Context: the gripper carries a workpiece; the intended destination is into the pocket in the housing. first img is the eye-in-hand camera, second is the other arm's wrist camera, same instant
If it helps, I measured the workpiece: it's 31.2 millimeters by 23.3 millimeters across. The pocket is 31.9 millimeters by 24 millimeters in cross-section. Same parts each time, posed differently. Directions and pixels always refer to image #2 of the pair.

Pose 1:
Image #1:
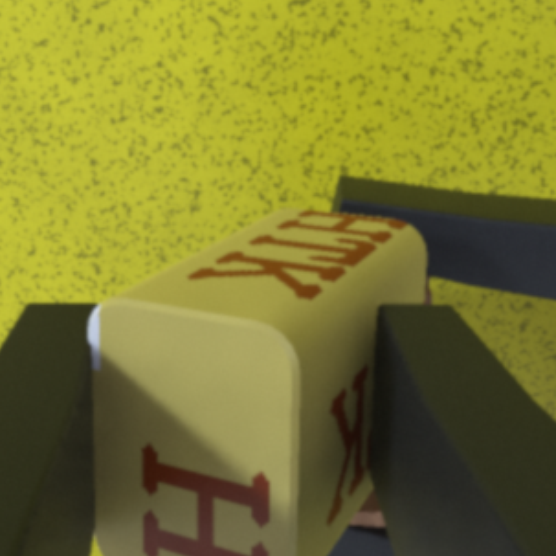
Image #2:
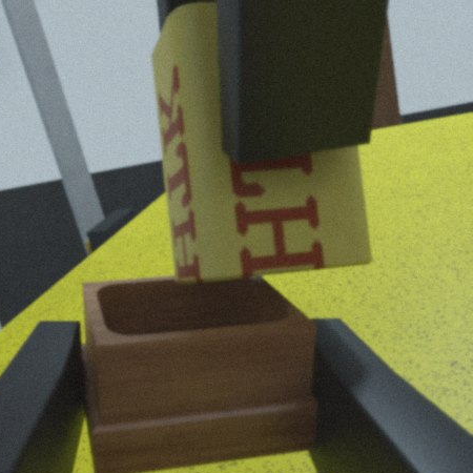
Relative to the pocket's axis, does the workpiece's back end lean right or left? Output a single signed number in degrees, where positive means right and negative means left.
-8
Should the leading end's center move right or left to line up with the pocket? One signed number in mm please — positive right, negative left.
-14.4
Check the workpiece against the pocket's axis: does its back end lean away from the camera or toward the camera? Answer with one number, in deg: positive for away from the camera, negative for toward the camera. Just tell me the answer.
+20
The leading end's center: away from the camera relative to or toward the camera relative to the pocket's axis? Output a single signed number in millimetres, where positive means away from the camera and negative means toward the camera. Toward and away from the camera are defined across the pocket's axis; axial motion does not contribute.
+3.7
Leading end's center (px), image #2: [268, 274]
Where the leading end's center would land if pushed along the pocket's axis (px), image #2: [266, 297]
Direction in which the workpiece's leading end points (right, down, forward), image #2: [0.10, 0.99, -0.05]

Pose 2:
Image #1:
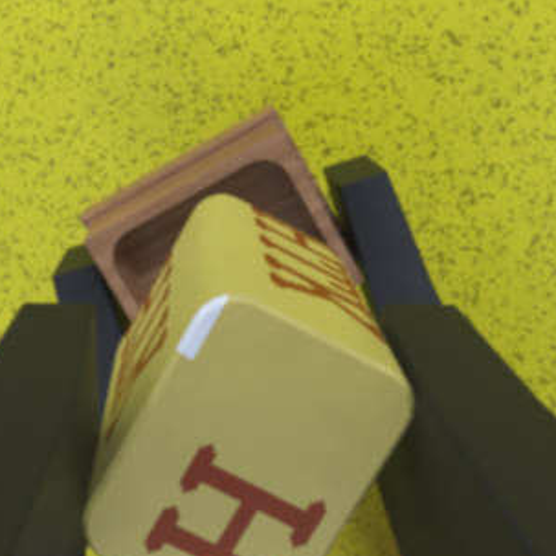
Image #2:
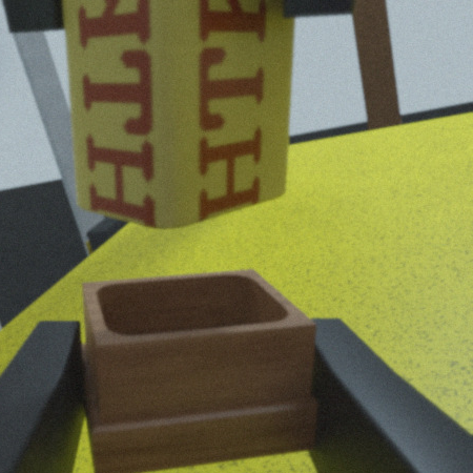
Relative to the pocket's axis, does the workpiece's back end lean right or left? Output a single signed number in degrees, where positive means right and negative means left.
-1
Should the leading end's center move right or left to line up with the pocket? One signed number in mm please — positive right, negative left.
+0.8
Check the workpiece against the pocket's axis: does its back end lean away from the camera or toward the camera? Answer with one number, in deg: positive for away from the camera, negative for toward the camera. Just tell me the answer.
-1
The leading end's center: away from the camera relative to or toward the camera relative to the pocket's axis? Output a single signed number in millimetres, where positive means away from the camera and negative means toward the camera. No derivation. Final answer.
-2.7
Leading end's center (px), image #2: [183, 200]
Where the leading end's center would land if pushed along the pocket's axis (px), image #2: [182, 307]
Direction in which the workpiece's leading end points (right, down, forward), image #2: [0.04, 0.94, 0.33]

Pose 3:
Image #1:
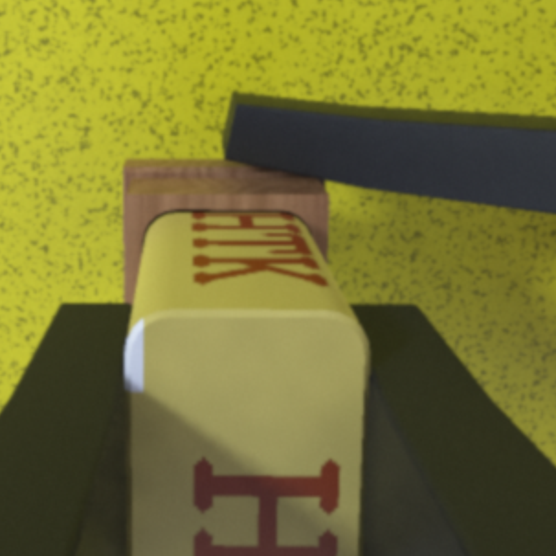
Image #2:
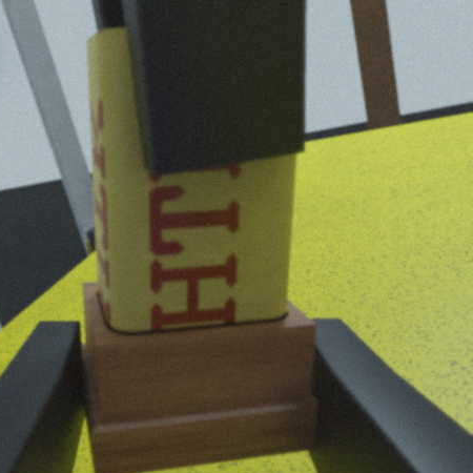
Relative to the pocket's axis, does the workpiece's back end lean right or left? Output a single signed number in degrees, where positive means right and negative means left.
0
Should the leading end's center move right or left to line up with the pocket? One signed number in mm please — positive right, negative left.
0.0
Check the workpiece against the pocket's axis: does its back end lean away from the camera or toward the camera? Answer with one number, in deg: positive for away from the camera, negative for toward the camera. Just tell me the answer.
0
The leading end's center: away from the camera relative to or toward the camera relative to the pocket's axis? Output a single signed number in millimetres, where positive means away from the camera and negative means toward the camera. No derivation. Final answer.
0.0
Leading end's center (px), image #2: [187, 300]
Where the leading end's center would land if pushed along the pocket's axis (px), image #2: [187, 301]
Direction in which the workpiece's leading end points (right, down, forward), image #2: [0.02, 0.95, 0.31]

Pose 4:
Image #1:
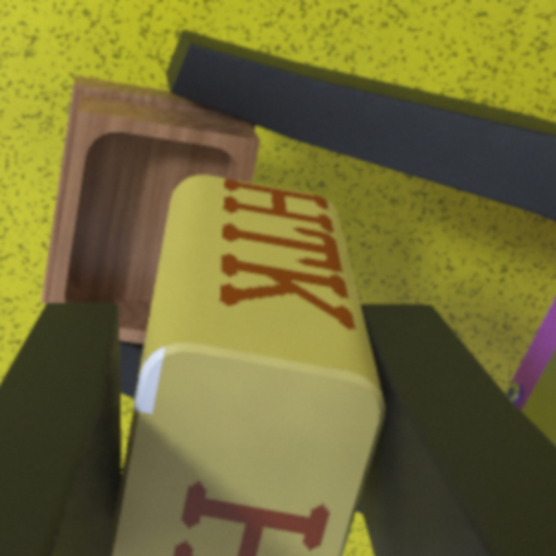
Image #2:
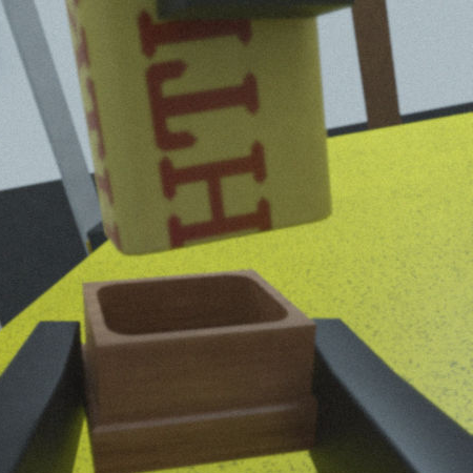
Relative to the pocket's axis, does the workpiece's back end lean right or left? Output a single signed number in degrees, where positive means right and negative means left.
-8
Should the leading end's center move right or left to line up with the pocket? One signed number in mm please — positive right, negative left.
-3.8
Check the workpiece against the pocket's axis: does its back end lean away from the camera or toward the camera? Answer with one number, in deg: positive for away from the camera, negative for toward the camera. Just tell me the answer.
+4
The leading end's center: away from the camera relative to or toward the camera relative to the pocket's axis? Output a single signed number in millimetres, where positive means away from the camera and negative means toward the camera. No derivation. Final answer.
-11.3
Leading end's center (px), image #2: [211, 226]
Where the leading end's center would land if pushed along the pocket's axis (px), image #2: [208, 328]
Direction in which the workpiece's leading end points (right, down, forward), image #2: [0.16, 0.96, 0.22]

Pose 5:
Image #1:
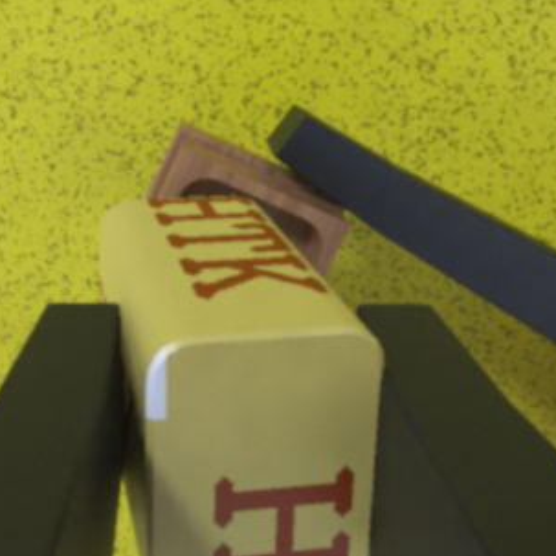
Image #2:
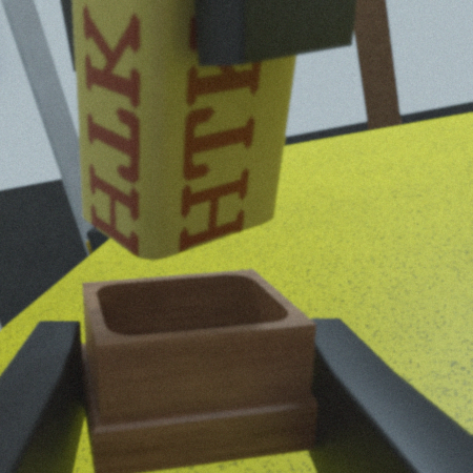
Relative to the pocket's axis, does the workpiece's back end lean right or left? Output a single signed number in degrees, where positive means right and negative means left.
+2
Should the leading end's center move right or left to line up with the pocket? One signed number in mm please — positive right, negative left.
+1.7
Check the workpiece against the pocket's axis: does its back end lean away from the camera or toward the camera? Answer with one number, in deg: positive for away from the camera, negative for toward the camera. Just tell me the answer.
-12
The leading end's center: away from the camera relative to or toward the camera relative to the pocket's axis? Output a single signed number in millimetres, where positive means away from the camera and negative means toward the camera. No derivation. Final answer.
+6.1
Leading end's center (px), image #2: [178, 216]
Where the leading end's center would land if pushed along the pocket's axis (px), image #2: [178, 289]
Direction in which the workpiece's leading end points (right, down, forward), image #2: [0.00, 0.87, 0.50]
